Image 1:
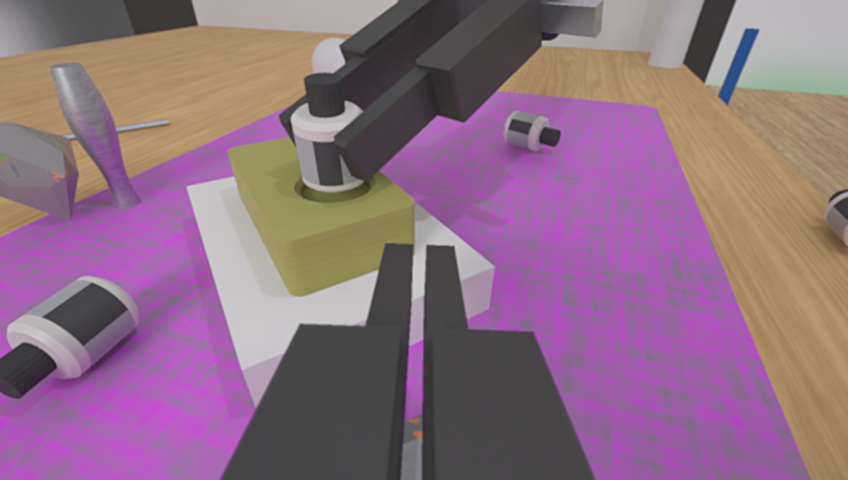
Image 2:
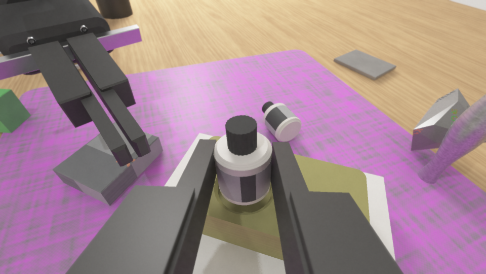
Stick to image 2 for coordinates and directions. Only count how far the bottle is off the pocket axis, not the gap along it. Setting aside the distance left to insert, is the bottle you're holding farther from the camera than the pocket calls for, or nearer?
Nearer
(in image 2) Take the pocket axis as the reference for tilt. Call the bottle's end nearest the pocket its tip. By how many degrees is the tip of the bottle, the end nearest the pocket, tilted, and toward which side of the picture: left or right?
4° to the right
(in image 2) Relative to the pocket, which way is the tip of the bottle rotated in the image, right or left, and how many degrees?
Right, 4 degrees
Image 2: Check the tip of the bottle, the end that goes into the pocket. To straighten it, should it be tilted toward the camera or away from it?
Away from it
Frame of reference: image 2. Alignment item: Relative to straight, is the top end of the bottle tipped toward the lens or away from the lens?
The top end is tipped 4° away from the lens.
